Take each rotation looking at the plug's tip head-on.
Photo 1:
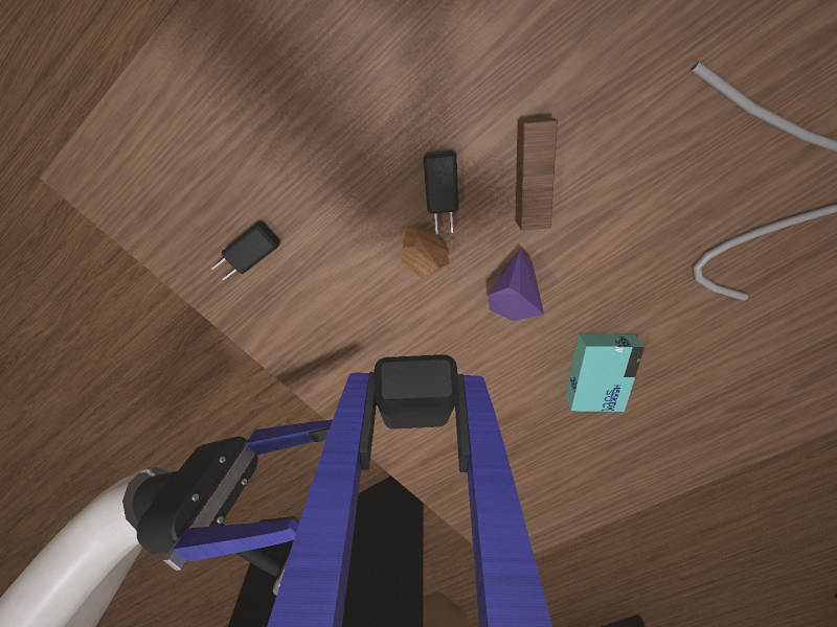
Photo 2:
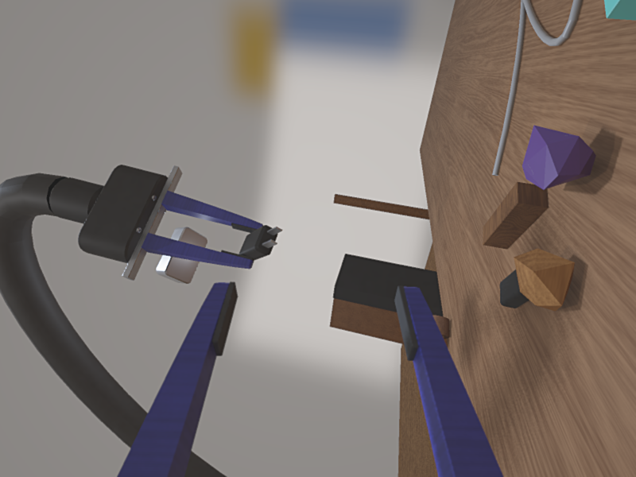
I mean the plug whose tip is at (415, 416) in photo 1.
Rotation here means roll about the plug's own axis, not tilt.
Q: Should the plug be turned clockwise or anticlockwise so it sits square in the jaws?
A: Anticlockwise
